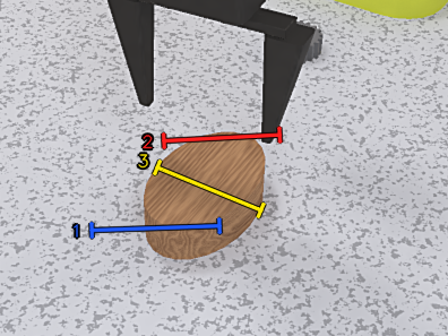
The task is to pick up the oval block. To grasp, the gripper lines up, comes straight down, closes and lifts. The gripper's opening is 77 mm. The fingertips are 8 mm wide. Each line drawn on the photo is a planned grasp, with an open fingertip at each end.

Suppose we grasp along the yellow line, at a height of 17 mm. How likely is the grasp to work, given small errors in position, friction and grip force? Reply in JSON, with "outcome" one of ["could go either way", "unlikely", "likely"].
{"outcome": "likely"}
